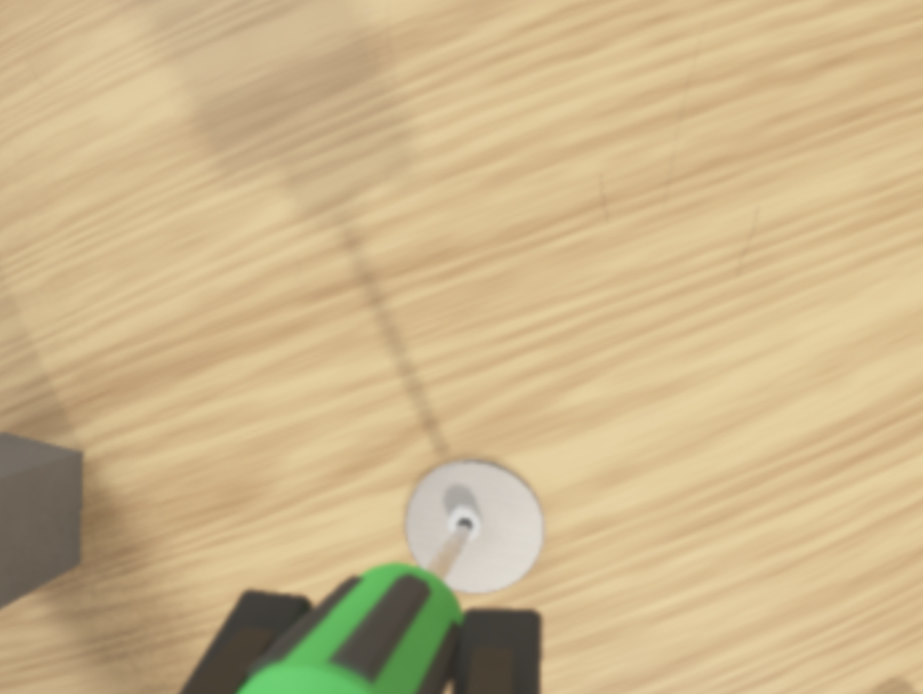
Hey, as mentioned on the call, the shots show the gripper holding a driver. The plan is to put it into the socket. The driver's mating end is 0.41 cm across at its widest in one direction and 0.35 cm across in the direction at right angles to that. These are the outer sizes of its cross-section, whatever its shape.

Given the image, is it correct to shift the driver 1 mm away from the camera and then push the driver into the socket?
Not yet. Tilt the driver's back end 5° right, pivoting on its leading end. Roll it 10° clockwise, as seen from its back end. Then make that move, and guide it straight in.

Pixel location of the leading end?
(462, 533)

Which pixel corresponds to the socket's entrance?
(464, 525)

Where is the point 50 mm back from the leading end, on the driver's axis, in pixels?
(415, 603)

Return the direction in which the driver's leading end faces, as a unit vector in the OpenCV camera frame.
[0.02, 0.09, 1.00]

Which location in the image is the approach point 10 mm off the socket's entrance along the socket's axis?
(461, 537)

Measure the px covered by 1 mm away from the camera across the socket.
4.1

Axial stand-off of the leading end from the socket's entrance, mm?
9 mm

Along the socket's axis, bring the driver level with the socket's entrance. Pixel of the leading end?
(465, 522)
